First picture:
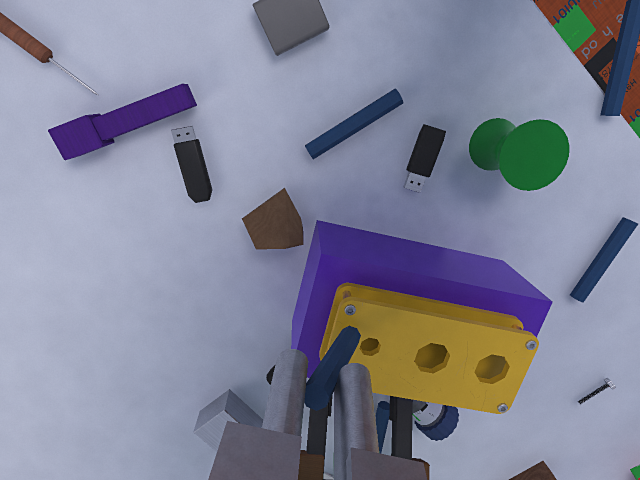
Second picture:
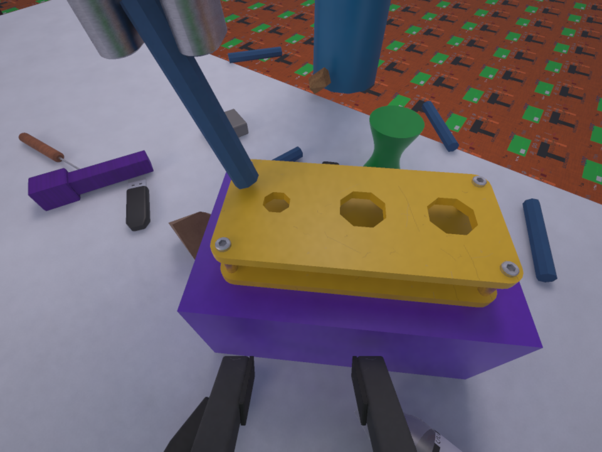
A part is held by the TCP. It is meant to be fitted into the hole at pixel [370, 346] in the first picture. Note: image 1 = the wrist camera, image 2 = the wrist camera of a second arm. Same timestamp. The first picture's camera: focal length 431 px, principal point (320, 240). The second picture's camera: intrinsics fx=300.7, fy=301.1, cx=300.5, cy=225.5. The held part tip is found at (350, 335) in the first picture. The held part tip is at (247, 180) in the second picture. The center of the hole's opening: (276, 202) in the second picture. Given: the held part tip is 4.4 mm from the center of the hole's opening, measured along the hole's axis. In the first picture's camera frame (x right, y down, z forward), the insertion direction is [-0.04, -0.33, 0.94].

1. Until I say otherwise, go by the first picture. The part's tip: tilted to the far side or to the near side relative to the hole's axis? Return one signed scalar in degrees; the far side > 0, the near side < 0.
+15.3
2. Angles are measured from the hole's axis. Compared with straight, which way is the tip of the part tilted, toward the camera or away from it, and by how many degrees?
Away from the camera, 15.3°
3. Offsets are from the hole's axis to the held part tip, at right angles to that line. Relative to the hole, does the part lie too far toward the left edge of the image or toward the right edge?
It lies too far toward the left edge.
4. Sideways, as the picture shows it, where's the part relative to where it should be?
Too far left
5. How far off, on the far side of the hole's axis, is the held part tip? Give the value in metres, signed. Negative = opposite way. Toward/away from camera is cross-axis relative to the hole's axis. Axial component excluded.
-0.0127
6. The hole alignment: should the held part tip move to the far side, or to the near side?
far side
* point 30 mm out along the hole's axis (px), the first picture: (379, 380)
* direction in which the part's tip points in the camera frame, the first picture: [0.27, -0.13, 0.95]
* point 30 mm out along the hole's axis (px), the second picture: (271, 146)
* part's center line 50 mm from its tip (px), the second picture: (177, 63)
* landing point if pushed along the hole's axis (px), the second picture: (248, 187)
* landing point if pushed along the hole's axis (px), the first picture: (349, 331)
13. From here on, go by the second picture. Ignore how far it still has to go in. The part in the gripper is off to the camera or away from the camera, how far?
Away from the camera, 10.9 mm.
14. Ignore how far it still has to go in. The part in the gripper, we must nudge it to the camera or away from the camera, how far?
To the camera, 10.9 mm.
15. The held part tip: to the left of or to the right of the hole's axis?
left
